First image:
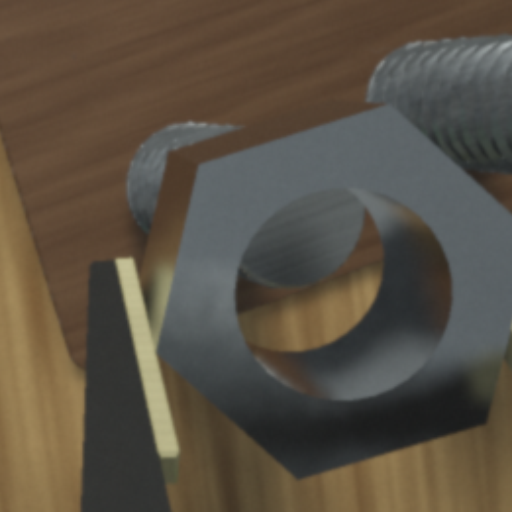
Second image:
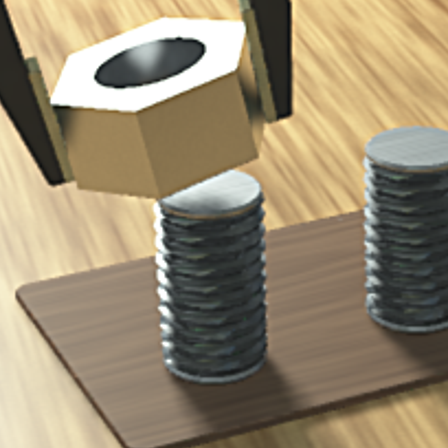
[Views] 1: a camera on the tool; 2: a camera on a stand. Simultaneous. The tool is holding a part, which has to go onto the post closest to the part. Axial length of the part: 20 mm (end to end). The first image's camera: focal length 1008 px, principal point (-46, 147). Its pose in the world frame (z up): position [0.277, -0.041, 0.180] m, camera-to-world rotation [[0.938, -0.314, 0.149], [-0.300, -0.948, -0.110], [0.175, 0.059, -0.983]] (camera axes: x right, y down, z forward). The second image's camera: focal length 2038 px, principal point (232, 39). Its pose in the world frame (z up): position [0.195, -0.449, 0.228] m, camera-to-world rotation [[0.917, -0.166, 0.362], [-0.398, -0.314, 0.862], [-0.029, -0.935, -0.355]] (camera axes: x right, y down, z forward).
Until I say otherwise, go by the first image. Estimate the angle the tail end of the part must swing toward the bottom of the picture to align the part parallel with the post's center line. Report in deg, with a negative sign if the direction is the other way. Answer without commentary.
-4

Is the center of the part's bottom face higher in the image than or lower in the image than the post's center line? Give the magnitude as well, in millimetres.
6.9 mm lower

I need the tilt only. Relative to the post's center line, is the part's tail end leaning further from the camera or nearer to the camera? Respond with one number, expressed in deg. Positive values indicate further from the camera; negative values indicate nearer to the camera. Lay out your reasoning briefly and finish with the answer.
Leading end at (290, 261)
20 mm back along its center line: (341, 294)
If it were straight, that would be at (378, 291)
The difference has a component of 31.9 px nearer to the camera
At about 7.91 px/mm, that's 31.9 / 7.91 = 4.0 mm
Its tail end leans asin(4.0 / 20) = 12° that way, so its leading end points further from the camera
Final answer: -12

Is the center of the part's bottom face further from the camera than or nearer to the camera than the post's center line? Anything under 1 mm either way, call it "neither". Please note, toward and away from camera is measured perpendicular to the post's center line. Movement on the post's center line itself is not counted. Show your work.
The first image: leading end at (290, 261), post at (296, 212)
The second image: leading end at (174, 149), post at (209, 189)
Let g be the gap along the axis, d the offset away from the first image's camera, and s the offset downward in the first image
s ≈ 6.9 mm
In the first image it looks 0.8 mm out along the axis: 0.49 g + 0.87 d - 0.04 s = 0.8
In the second image it looks 8.5 mm out along the axis: 0.91 g - 0.09 d - 0.41 s = 8.5
Solving: g = 11.9 mm, d = -5.5 mm
Final answer: nearer
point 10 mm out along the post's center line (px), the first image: (333, 221)
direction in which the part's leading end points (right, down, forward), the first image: [0.04, -0.07, 1.00]
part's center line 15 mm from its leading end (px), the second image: (156, 85)
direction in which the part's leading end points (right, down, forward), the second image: [0.24, 0.90, 0.38]
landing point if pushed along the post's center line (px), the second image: (177, 201)
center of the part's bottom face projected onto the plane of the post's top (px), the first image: (249, 247)
